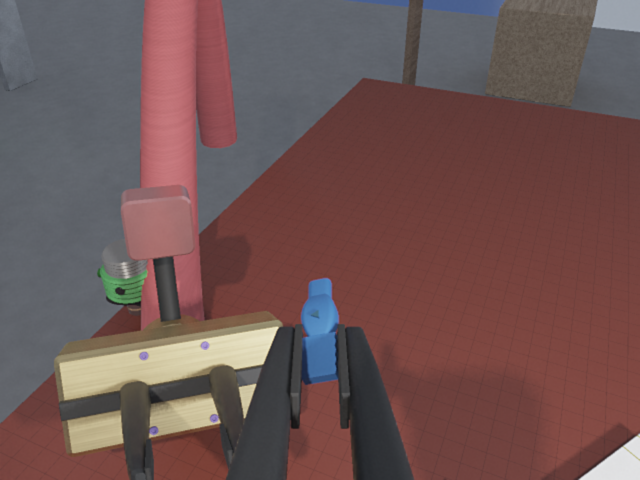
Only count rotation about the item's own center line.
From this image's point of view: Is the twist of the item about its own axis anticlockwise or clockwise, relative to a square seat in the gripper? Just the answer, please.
anticlockwise
